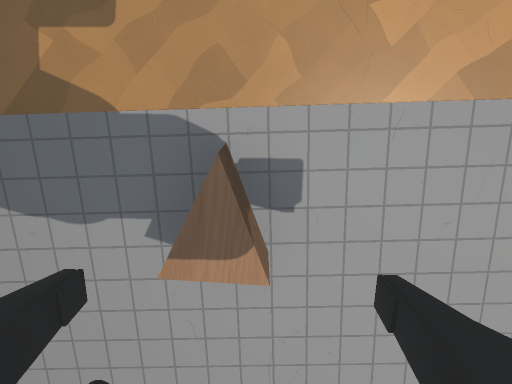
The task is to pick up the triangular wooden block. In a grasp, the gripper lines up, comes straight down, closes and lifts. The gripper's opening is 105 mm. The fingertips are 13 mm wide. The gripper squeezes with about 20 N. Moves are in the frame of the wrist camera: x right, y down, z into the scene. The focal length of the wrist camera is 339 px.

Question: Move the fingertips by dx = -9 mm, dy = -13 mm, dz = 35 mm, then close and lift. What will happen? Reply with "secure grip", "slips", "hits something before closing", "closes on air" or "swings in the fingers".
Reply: secure grip

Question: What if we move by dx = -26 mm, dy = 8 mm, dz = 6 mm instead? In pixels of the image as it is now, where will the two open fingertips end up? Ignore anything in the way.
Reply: [26, 300] and [301, 305]

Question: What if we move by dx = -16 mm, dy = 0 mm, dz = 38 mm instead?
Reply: [92, 263] and [312, 266]

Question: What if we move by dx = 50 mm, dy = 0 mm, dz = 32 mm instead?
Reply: [229, 265] and [459, 269]

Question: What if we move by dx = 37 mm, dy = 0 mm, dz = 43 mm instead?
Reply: [205, 261] and [420, 264]

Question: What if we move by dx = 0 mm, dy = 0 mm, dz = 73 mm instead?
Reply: [149, 250] and [330, 253]

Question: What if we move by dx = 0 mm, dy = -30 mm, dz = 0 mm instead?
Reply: [86, 202] and [375, 206]

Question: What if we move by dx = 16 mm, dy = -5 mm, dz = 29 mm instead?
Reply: [154, 255] and [388, 259]
